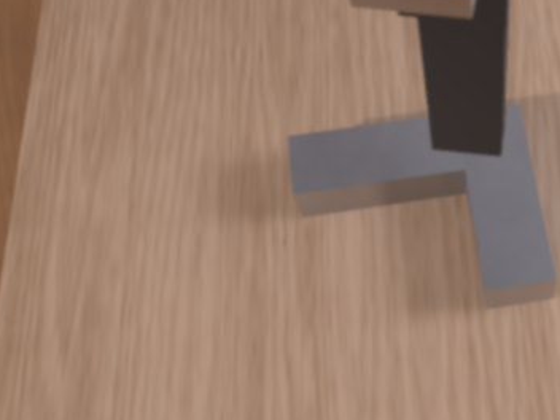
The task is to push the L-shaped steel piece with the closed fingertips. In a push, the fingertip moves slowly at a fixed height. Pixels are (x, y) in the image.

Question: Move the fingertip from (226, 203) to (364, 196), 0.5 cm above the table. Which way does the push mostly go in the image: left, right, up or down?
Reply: right

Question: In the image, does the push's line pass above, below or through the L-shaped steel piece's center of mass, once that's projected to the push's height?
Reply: Through it

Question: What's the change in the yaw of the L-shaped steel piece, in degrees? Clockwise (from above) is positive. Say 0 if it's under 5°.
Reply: 0
